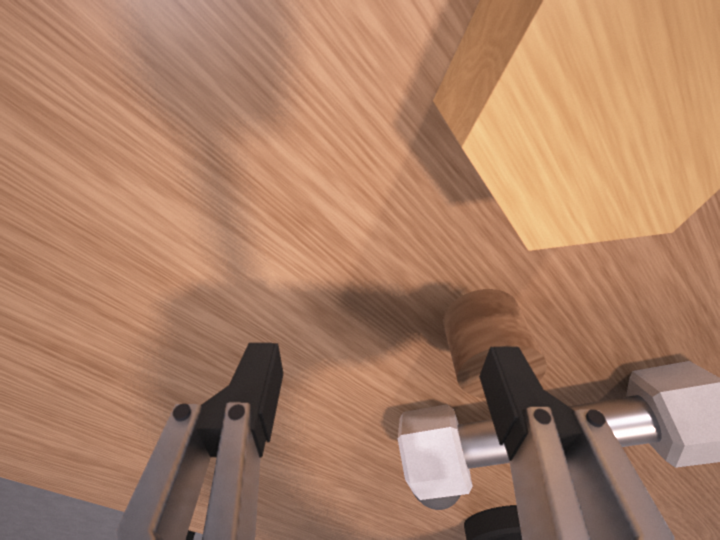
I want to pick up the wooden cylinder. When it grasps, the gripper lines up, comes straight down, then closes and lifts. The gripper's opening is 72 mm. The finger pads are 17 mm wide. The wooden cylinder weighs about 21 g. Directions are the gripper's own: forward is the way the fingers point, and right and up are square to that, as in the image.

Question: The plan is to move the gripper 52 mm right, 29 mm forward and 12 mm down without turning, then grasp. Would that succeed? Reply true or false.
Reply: true

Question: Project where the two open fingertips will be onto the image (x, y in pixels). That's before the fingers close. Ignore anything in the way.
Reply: [413, 323] and [576, 326]

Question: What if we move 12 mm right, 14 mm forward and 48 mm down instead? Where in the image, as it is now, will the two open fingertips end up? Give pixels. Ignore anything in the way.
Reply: [325, 400] and [478, 402]

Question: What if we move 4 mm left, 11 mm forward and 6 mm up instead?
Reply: [274, 324] and [470, 327]
